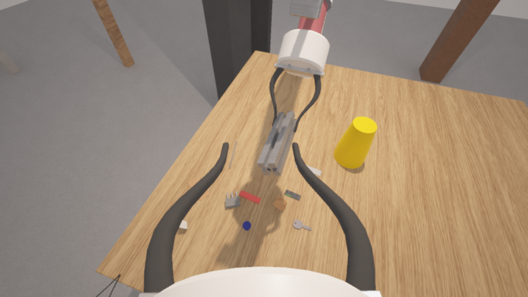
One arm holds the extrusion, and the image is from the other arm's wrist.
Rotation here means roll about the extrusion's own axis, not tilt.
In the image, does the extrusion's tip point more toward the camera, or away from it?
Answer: Toward
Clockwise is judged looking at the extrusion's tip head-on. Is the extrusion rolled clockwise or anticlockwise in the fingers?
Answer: Anticlockwise
